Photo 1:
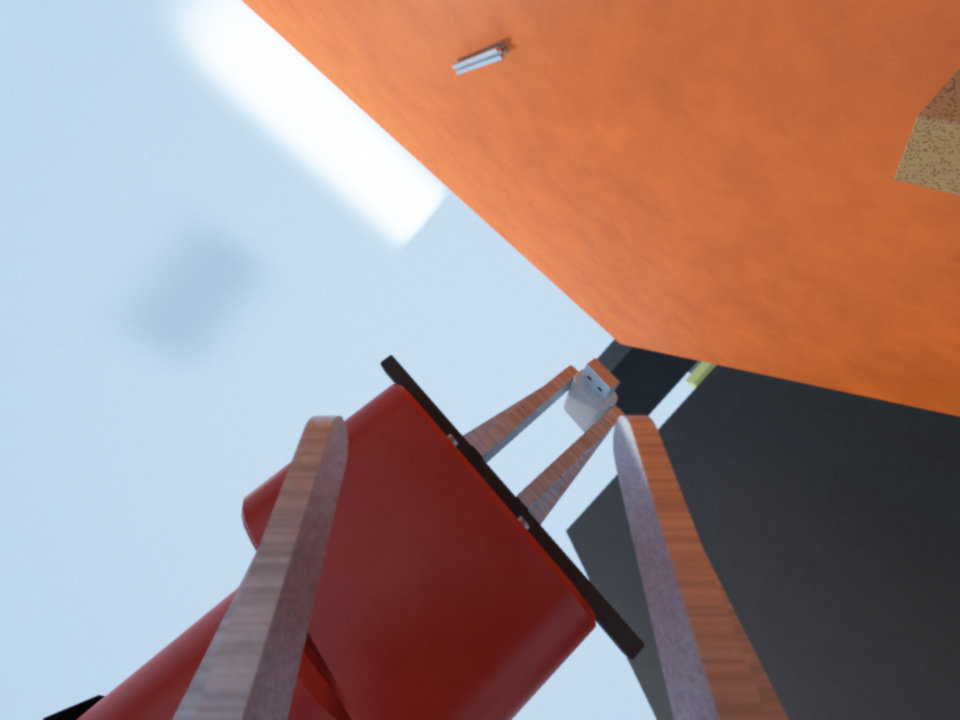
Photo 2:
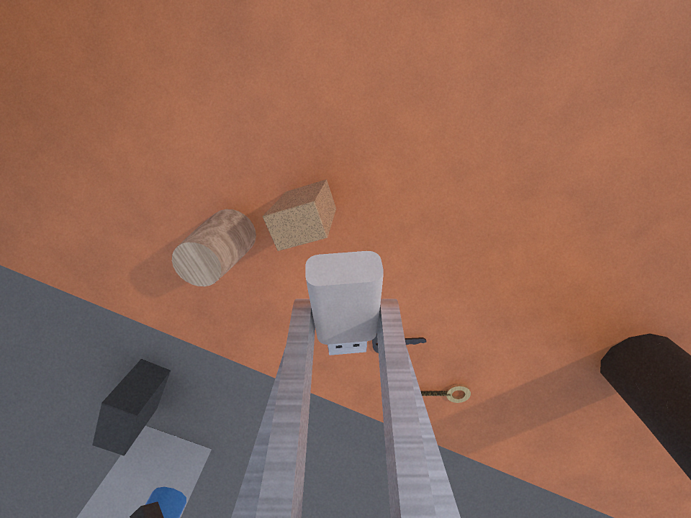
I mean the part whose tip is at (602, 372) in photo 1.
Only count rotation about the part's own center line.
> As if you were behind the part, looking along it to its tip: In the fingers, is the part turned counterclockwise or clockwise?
counterclockwise
